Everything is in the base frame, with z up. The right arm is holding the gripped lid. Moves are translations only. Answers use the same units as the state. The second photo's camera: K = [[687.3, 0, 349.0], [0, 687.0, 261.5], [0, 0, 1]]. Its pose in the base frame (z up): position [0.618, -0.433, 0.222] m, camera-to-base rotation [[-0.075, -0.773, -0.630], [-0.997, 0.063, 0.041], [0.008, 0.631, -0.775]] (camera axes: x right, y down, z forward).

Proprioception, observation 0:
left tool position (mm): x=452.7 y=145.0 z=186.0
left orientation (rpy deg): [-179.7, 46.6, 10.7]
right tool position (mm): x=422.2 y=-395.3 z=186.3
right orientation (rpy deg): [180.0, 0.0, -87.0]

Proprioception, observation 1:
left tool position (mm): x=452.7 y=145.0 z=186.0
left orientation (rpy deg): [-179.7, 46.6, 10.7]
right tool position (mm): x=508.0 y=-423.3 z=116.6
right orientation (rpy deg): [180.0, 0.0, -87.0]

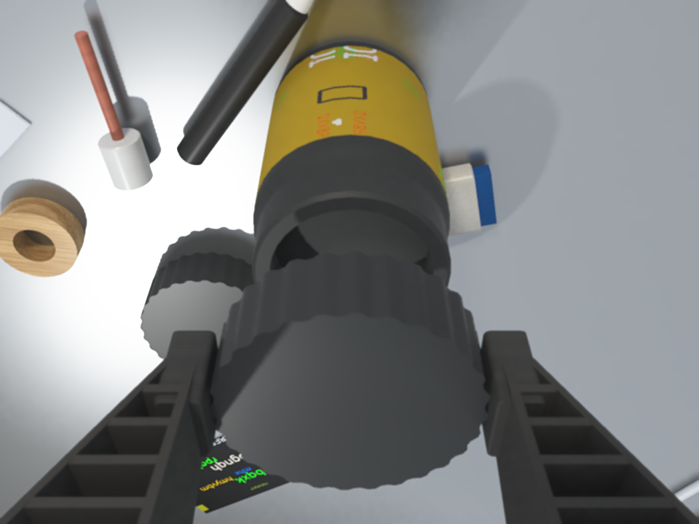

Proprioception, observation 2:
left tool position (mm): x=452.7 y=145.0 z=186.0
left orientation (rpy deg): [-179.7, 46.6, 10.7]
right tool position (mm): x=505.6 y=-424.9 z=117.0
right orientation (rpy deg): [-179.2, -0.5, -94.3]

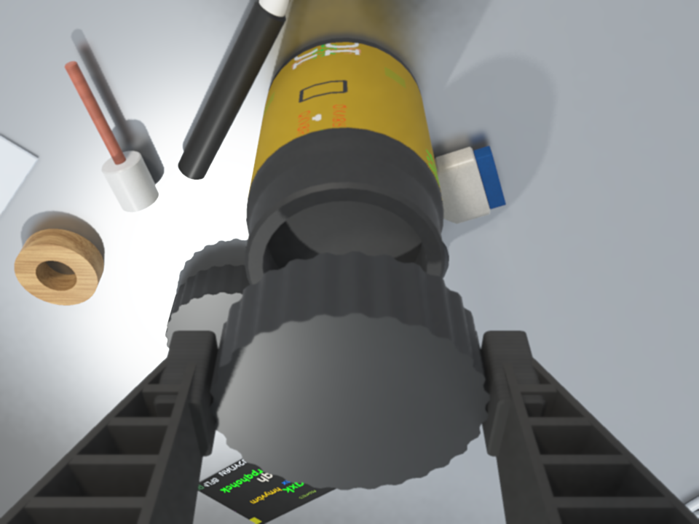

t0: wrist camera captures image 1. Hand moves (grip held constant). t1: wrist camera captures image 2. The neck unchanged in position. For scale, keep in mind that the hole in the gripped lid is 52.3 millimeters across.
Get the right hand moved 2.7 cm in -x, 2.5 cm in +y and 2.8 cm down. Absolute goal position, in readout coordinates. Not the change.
x=478.6 y=-399.9 z=89.0

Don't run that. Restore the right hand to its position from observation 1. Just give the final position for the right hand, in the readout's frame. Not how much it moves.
x=508.0 y=-423.3 z=116.6

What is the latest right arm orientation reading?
[-179.2, -0.5, -94.3]
